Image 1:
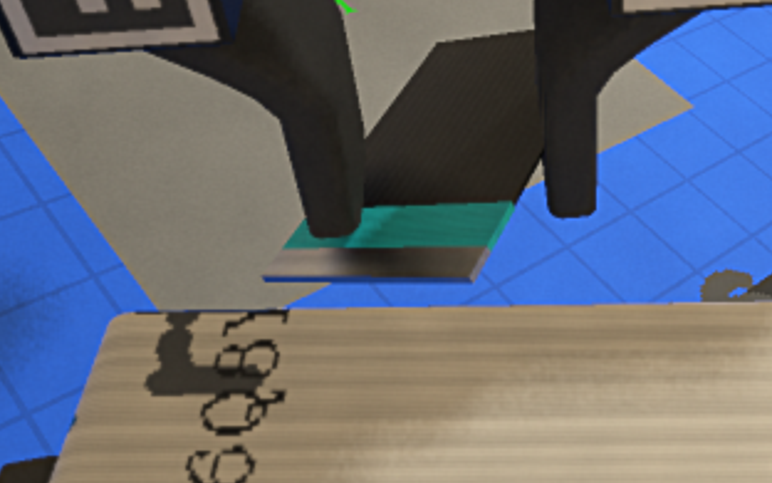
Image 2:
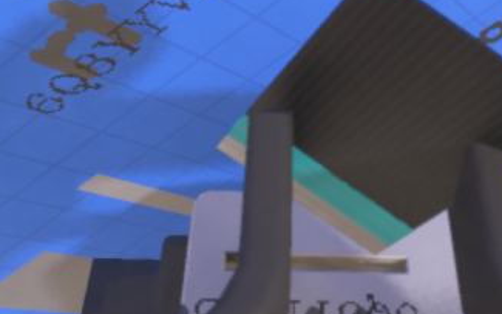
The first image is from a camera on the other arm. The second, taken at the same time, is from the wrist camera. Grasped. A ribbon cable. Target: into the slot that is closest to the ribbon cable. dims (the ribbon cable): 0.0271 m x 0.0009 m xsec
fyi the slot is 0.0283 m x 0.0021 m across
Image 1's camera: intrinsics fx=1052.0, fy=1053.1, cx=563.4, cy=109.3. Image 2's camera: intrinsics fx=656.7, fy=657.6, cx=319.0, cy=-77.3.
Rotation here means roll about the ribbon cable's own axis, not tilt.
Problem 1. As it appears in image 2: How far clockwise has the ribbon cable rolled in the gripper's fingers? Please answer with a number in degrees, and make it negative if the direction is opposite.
+23

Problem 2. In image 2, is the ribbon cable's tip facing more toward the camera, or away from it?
away
